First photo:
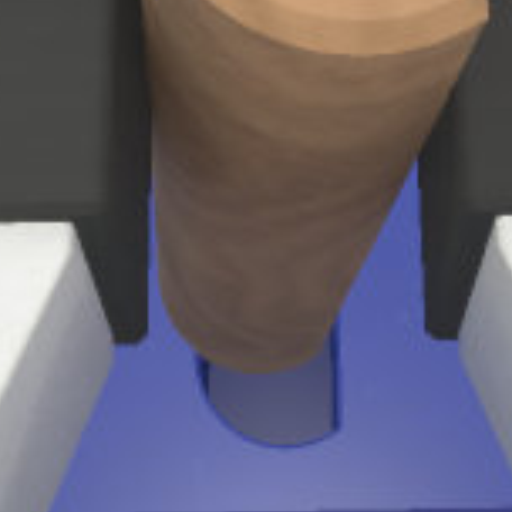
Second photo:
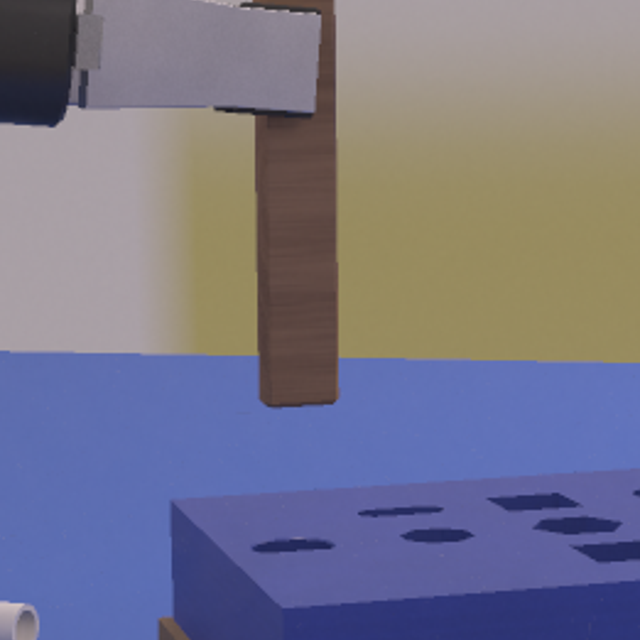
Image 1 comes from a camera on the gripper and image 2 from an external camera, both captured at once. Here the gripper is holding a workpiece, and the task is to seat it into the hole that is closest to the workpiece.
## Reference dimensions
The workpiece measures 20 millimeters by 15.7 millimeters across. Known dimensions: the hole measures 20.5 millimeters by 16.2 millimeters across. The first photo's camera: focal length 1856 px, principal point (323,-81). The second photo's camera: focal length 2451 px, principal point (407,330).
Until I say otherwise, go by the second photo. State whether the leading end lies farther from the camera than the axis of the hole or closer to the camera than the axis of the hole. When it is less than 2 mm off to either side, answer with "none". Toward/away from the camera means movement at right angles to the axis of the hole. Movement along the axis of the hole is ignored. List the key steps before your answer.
Leading end at (299,402), hole at (292,546)
Gap along the axis ≈ 35.5 mm
Pushed straight in, it lands at (302,543)
Its miss has a component of 2.5 px farther from the camera
Scale that way ≈ 0.8 px/mm
Offset = 2.5 / 0.8 = 3.1 mm
Answer: Farther

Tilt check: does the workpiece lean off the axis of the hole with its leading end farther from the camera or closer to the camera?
Farther

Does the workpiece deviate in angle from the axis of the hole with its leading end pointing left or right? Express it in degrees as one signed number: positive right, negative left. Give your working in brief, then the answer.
Leading end at (299,402)
50 mm back along its center line: (296,203)
If it were straight, that would be at (294,202)
The difference has a component of 2.0 px right
At about 4.07 px/mm, that's 2.0 / 4.07 = 0.5 mm
Its upper end leans asin(0.5 / 50) = 1° that way, so its leading end points left
Answer: -1
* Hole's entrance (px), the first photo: (285,354)
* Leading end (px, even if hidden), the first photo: (258,273)
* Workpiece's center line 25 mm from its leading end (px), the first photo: (270,222)
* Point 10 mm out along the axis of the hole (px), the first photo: (285,341)
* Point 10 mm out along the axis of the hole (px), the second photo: (291,506)
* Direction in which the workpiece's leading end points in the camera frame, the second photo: [0.01, 0.99, 0.17]
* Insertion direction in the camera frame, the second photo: [0.02, 0.99, 0.11]
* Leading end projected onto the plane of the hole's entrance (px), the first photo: (263,328)
